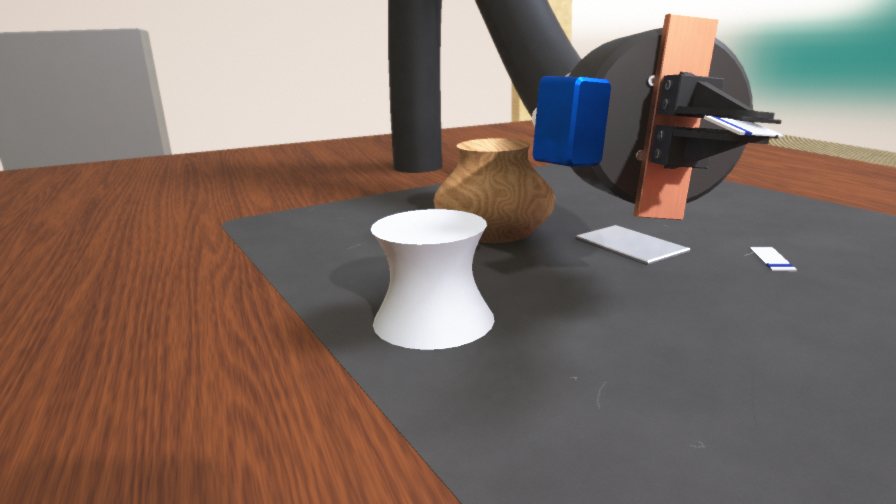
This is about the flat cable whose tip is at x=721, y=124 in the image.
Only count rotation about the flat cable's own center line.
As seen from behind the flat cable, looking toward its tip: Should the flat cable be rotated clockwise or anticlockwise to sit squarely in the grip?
clockwise
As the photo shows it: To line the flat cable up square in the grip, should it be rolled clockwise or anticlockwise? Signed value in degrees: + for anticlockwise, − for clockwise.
18
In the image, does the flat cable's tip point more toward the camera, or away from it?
toward
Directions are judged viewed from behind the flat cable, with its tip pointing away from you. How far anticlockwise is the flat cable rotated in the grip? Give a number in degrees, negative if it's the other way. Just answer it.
18
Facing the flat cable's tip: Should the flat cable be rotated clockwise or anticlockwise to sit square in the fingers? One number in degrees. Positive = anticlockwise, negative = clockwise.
18
